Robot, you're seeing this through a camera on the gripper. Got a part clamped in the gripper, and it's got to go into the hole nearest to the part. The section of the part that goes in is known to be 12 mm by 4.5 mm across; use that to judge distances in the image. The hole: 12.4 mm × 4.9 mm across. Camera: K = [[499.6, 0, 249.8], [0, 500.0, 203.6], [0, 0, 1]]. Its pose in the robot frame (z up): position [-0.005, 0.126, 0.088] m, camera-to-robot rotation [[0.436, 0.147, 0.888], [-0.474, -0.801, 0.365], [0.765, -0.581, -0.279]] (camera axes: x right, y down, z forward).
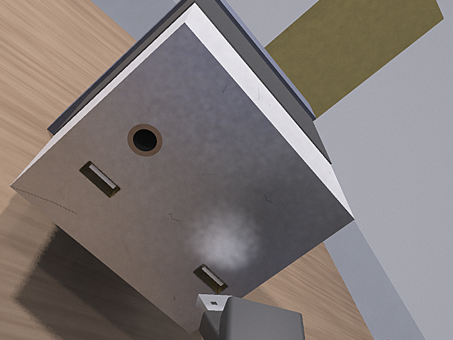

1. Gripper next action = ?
Swing the part's rear end 20° to the left and 8° away from the viewer, pivoting on its tip. Turn it 32° clockwise, as seen from its rear end. Shift the part 0.1 cm to the left. Then push it straight in.
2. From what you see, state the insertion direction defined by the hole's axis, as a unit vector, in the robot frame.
[0.70, 0.72, 0.00]
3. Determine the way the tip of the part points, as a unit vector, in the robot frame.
[0.54, 0.77, -0.34]
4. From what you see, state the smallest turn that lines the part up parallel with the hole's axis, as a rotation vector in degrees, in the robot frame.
[14, -14, -9]
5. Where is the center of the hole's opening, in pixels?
(210, 279)
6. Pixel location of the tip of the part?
(213, 300)
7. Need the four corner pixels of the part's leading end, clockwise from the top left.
(198, 293), (232, 295), (229, 307), (194, 306)
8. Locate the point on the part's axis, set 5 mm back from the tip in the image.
(219, 308)
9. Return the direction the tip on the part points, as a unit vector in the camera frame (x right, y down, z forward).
[-0.39, -0.33, 0.86]
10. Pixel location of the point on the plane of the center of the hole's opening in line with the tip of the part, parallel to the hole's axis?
(214, 280)
